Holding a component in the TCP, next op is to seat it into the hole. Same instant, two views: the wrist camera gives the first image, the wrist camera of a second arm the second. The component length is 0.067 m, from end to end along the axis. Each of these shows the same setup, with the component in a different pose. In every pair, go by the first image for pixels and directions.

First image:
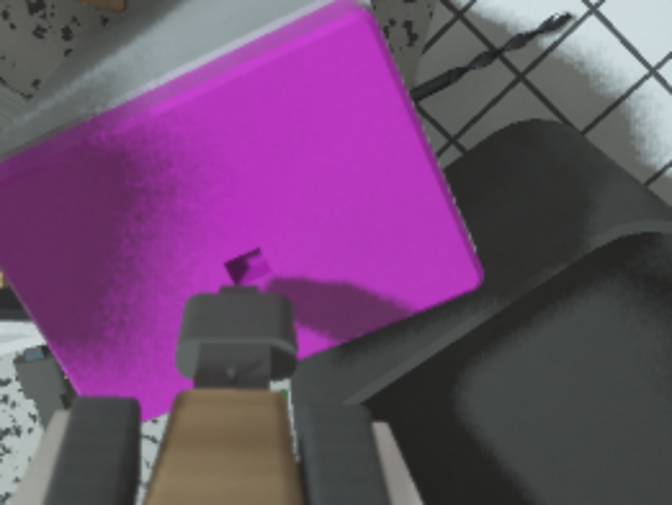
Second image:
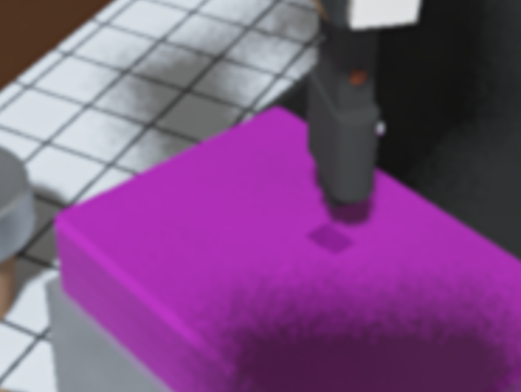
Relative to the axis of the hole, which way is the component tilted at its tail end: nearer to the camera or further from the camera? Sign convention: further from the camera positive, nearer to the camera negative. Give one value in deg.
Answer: -2

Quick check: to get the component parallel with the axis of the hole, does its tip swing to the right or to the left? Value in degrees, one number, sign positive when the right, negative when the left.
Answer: -2

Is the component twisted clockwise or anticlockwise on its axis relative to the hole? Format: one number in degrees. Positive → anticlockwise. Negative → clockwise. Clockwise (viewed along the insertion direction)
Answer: -25

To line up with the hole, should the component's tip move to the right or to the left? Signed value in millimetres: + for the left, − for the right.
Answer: -1.2

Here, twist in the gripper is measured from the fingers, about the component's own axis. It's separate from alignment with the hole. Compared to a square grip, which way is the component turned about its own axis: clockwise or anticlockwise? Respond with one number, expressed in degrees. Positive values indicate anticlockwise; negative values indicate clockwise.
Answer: 3
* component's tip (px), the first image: (239, 296)
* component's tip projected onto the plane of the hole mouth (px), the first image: (239, 267)
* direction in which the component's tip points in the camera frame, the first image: [0.07, -0.32, 0.95]

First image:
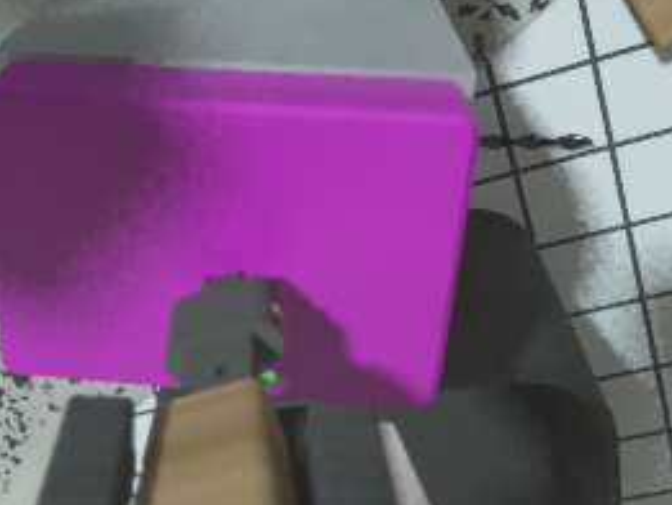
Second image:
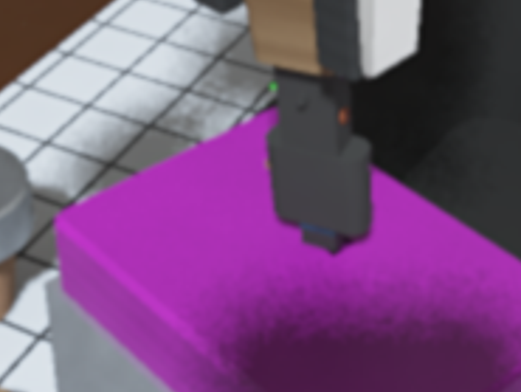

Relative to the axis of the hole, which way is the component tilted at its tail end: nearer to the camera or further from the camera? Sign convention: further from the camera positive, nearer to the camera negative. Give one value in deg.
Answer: -6

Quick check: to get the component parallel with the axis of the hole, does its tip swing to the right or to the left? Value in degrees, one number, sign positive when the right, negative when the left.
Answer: 4

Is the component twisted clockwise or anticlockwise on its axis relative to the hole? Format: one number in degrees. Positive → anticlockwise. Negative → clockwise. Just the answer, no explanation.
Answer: 21

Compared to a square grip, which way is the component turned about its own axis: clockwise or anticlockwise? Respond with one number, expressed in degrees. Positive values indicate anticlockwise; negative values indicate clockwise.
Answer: 21
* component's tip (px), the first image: (225, 287)
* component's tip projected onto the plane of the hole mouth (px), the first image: (225, 285)
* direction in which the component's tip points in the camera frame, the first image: [0.04, -0.35, 0.94]

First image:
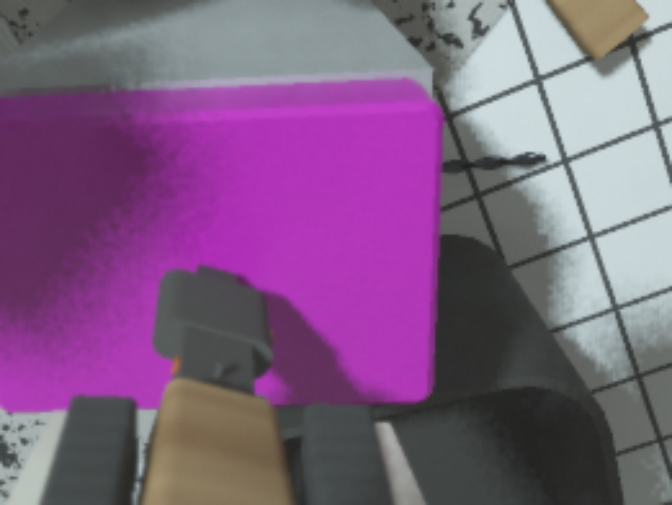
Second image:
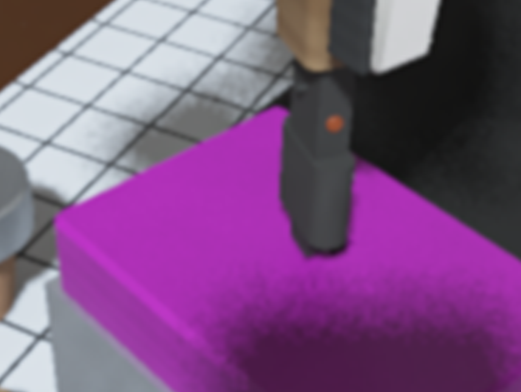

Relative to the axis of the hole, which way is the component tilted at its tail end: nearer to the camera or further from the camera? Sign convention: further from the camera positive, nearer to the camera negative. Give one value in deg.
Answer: 2

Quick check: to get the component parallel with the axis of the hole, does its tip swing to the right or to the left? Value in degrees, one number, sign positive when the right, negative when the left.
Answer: 1

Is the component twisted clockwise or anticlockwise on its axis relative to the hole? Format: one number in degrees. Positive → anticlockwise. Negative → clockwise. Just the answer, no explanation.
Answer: -20

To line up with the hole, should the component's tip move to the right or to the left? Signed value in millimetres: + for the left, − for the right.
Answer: -0.6

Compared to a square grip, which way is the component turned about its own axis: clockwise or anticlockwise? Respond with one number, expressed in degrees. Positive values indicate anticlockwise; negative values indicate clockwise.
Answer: -16
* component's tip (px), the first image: (213, 279)
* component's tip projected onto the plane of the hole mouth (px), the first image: (213, 274)
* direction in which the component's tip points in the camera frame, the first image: [0.02, -0.38, 0.92]

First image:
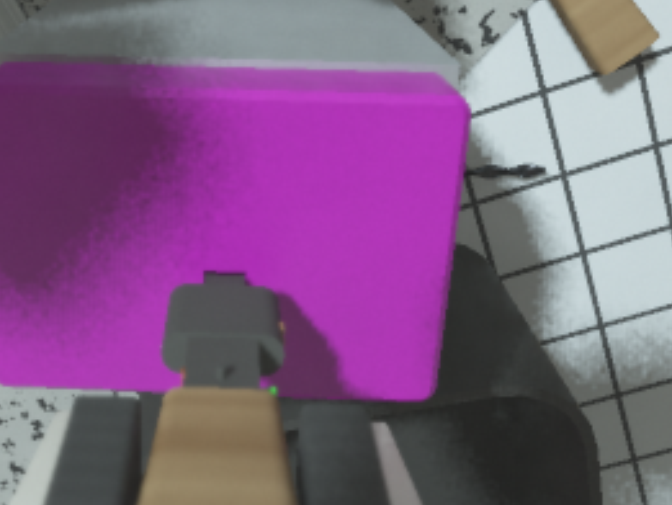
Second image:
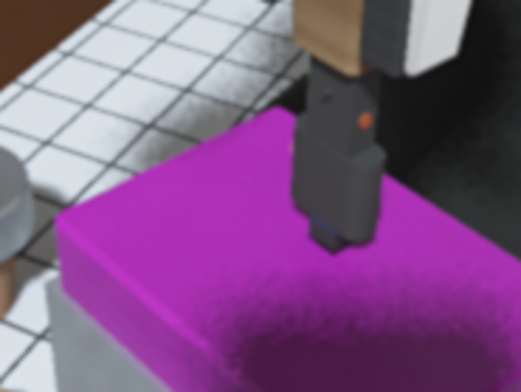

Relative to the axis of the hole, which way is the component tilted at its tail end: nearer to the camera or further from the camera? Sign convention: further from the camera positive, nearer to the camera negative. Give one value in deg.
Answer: 0

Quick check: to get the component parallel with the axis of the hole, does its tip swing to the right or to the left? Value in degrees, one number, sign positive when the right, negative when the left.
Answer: 0

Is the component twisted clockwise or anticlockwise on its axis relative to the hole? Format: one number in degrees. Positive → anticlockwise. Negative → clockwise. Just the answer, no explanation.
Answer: 0

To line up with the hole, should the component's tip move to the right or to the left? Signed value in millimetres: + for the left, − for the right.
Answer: 0.0

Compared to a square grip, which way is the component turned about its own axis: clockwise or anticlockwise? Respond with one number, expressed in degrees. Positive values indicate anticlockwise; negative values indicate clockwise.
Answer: 0
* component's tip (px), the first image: (224, 287)
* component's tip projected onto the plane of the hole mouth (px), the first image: (224, 286)
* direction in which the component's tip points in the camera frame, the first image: [0.04, -0.35, 0.94]
